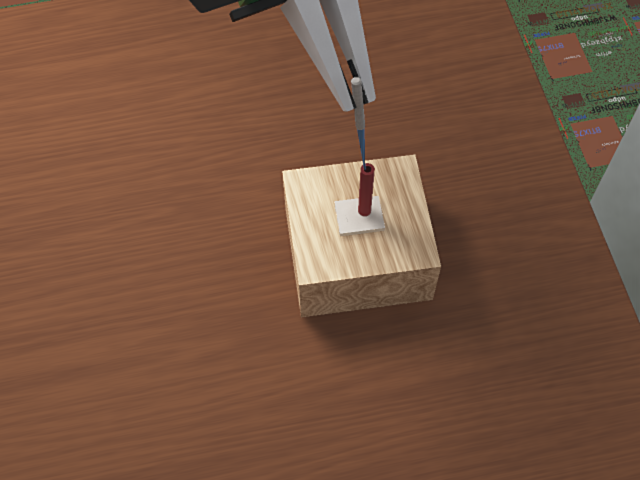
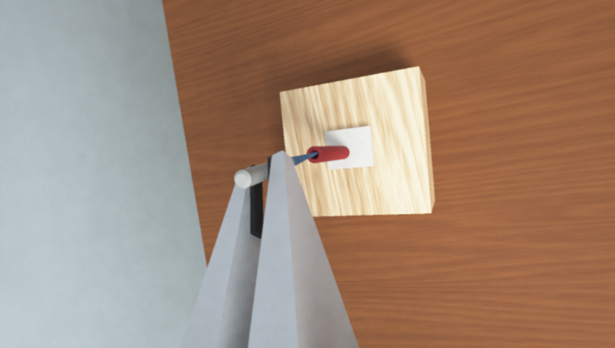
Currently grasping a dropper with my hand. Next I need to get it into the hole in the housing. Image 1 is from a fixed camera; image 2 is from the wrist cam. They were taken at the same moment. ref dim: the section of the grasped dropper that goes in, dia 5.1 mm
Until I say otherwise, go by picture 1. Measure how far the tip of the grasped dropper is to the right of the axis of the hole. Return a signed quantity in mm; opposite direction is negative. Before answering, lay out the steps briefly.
Tip at [364, 169], hole at [367, 169]
Gap along the axis ≈ 1.6 mm
Pushed straight in, it lands at [364, 170]
Its miss has a component of 3.0 px left
Scale that way ≈ 1.41 px/mm
Offset = 3.0 / 1.41 = 2.1 mm
Answer: -2.1
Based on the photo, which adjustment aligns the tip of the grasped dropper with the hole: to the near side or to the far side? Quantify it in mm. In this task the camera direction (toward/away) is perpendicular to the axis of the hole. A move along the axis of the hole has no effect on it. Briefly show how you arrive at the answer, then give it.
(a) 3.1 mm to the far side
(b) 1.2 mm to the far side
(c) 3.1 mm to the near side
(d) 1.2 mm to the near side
Picture 1: tip at [364, 169], hole at [367, 169]
Picture 2: tip at [316, 153], hole at [314, 154]
Let g be the gap along the axis, d the offset away from picture 1's camera, and s the offset to the right in picture 1
s ≈ -2.1 mm
In picture 1 it looks -0.2 mm out along the axis: 0.54 g + 0.84 d = -0.2
In picture 2 it looks -0.8 mm across the axis (down is positive): 0.98 d - 0.2 s = -0.8
Solving: g = 1.6 mm, d = -1.2 mm
Answer: b
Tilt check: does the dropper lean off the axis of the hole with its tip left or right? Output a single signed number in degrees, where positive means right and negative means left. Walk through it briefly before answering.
Tip at [364, 169]
50 mm back along its center line: [360, 123]
If it were straight, that would be at [367, 127]
The difference has a component of 7.4 px left
At about 1.52 px/mm, that's 7.4 / 1.52 = 4.9 mm
Its rear end leans asin(4.9 / 50) = 6° that way, so its tip points right
Answer: 6
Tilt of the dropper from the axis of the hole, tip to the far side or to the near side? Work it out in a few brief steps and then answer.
If it were straight, the dropper would be seen about 33° from end-on
It's seen about 37° from end-on
Its rear end leans 37 - 33 = 4° to the far side, so its tip points to the near side
Answer: Near side
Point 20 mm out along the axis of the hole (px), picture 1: [368, 153]
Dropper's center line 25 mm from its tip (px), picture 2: [303, 157]
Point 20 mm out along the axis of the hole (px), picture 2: [300, 155]
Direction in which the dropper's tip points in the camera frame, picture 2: [0.30, -0.15, 0.94]
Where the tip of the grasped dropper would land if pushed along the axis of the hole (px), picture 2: [317, 153]
